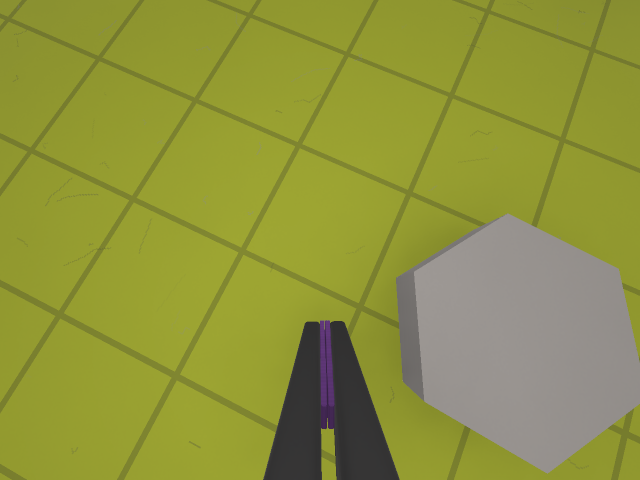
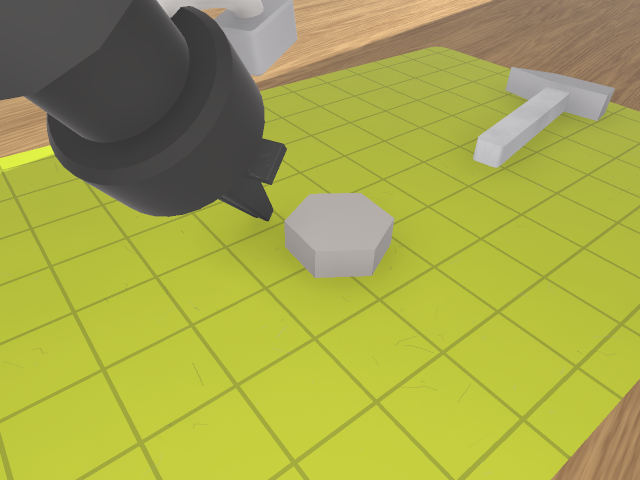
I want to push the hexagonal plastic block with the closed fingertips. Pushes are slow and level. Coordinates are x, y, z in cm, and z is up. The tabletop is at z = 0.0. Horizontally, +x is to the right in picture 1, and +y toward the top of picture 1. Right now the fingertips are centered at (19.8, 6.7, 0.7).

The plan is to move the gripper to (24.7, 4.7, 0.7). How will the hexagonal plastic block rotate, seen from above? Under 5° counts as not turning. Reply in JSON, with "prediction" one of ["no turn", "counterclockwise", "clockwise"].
{"prediction": "counterclockwise"}

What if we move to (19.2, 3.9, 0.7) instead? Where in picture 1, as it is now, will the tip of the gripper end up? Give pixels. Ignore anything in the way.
(304, 429)
